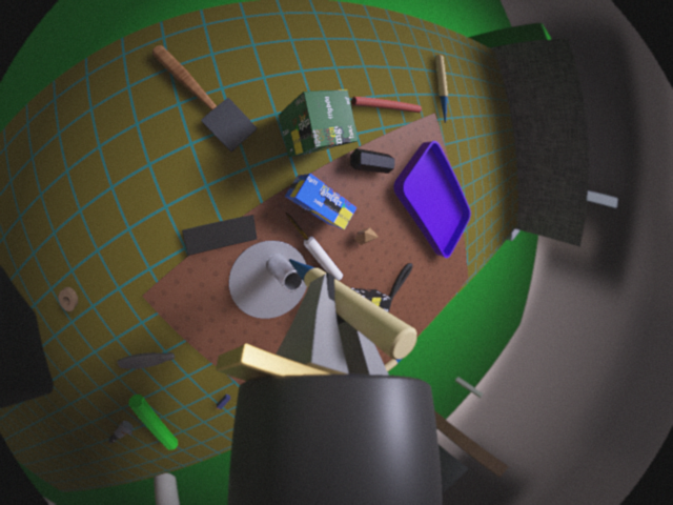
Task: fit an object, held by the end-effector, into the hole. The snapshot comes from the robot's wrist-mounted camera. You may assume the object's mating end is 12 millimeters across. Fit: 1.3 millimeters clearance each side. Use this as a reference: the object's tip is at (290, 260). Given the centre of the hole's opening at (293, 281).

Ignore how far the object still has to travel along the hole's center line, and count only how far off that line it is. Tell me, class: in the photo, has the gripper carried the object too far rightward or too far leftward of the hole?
It has carried it too far leftward.
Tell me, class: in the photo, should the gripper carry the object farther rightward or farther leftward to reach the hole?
It should carry it farther rightward.
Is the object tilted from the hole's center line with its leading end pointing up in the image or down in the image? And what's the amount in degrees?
Down, 1°
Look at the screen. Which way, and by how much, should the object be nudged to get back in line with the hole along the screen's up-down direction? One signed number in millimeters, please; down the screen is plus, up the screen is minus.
+18.2 mm
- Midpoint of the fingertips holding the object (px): (334, 287)
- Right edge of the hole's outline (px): (301, 279)
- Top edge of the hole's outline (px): (292, 272)
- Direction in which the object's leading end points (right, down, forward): [-0.49, -0.24, 0.84]
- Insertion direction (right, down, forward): [-0.50, -0.26, 0.83]
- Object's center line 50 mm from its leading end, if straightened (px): (319, 284)
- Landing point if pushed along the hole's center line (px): (289, 259)
